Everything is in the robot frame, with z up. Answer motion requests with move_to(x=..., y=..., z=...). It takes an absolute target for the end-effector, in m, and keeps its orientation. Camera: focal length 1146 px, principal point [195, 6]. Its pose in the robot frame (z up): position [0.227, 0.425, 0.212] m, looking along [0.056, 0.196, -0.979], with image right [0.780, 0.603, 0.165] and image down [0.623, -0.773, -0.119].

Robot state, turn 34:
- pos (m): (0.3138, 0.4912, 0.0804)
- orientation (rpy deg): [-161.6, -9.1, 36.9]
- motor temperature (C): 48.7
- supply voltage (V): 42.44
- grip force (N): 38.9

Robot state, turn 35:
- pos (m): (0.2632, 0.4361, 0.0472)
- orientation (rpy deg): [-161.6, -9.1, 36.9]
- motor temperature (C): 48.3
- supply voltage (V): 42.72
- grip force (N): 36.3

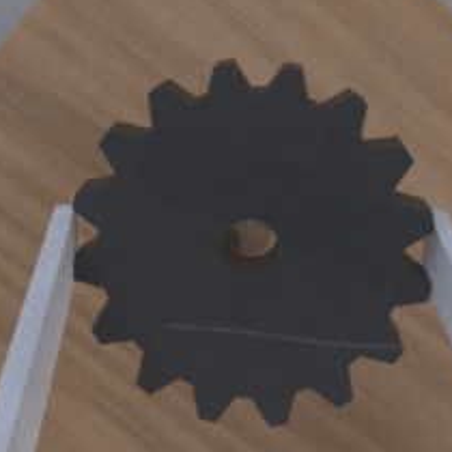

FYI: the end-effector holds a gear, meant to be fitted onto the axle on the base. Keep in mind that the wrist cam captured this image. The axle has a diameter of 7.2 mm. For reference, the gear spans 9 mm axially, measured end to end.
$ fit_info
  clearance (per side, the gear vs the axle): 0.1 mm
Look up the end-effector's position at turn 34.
(0.3138, 0.4912, 0.0804)
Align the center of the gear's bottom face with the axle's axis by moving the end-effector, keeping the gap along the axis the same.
move_to(x=0.2653, y=0.4367, z=0.0472)
